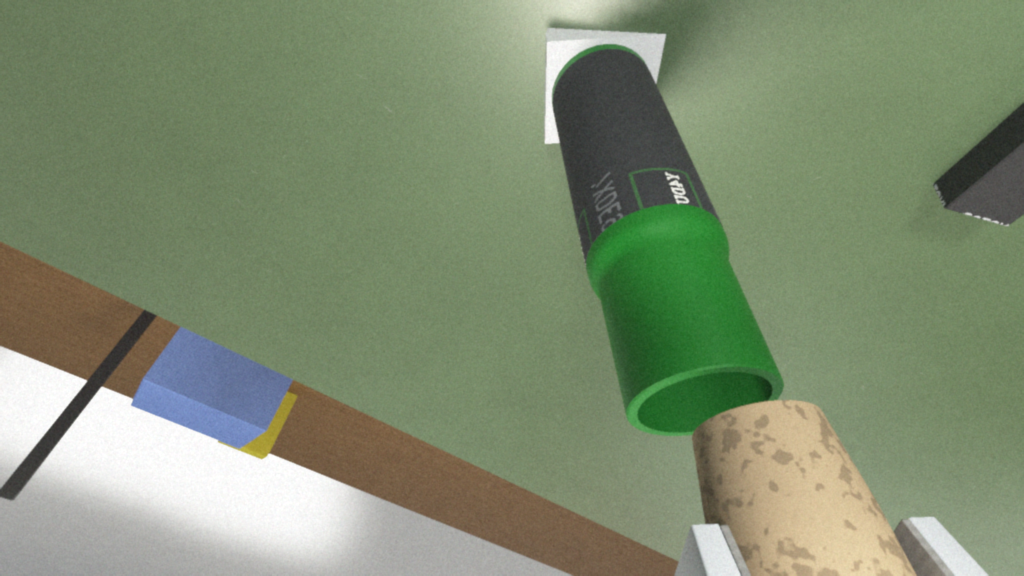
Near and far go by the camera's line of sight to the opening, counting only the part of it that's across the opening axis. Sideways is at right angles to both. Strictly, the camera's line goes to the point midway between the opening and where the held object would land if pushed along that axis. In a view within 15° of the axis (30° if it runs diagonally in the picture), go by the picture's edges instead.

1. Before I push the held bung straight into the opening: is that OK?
Not yet. Shift the held bung 8.4 mm left and 4.3 mm farther from the camera. Then push it straight in.
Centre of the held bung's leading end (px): (755,428)
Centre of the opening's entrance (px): (703,405)
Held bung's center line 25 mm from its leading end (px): (805,565)
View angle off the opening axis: 67°
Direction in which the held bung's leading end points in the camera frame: [-0.04, -0.78, 0.63]
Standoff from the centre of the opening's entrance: 9.3 mm
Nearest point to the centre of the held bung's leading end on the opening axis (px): (716,445)
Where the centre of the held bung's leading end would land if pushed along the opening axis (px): (739,387)
